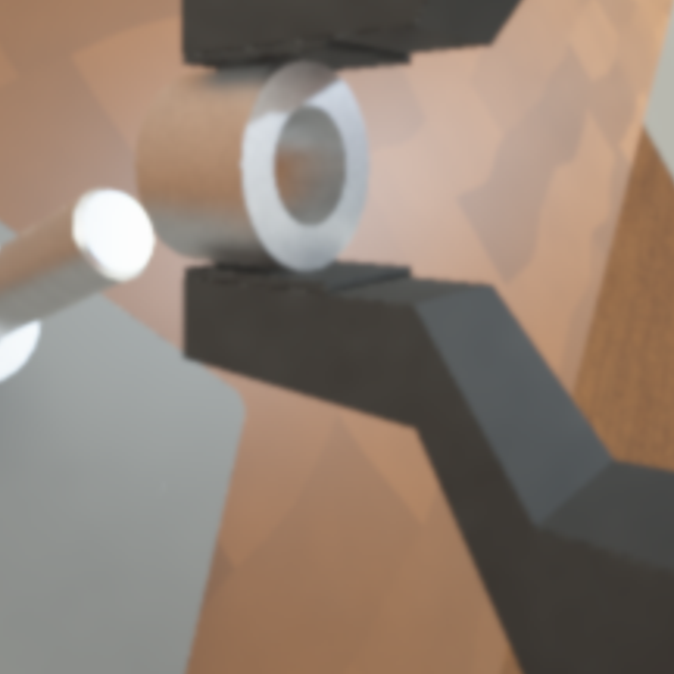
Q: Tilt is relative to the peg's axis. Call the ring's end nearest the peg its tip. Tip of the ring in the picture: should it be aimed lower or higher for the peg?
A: lower
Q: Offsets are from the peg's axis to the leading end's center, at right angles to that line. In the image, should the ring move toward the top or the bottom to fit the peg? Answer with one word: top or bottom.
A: bottom
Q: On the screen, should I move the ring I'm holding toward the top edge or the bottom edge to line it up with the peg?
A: bottom
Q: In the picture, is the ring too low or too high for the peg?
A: It's too high in the picture.
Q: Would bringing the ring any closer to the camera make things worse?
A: No
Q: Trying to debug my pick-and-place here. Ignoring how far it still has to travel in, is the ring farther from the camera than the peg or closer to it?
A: Farther
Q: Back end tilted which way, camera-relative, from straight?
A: Toward the camera.
